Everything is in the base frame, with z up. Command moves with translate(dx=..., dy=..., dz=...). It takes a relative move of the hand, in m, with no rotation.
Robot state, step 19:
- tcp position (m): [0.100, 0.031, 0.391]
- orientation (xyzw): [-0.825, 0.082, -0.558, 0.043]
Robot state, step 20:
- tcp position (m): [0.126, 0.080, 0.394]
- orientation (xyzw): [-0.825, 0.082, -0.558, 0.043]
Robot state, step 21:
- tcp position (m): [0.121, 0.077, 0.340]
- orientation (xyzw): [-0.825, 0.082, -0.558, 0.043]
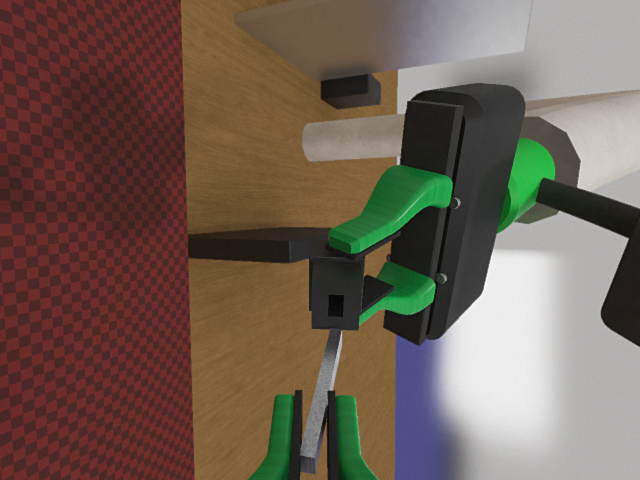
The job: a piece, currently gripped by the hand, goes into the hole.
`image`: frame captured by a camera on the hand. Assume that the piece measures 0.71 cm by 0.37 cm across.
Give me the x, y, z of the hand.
[0.121, 0.077, 0.340]

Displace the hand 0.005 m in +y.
translate(dx=0.000, dy=0.005, dz=0.000)

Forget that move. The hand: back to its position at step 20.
translate(dx=0.005, dy=0.003, dz=0.054)
